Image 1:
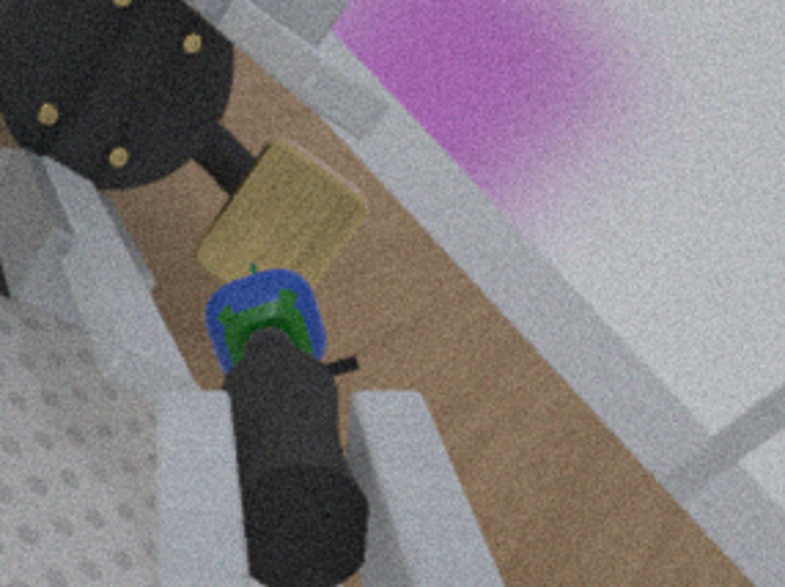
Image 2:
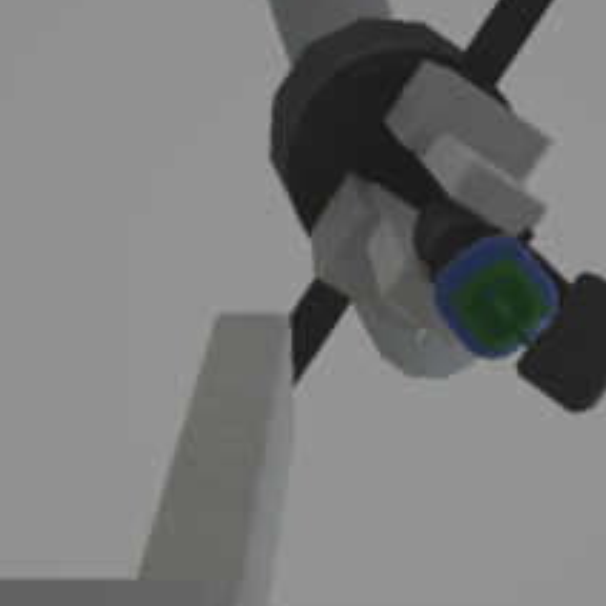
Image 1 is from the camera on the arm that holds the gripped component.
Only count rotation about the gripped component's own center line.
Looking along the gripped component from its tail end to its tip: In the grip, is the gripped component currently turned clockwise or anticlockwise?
anticlockwise
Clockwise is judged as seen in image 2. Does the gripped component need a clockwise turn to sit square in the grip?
no
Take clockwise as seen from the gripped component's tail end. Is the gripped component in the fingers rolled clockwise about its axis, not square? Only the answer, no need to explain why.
no
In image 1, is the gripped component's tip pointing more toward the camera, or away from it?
away
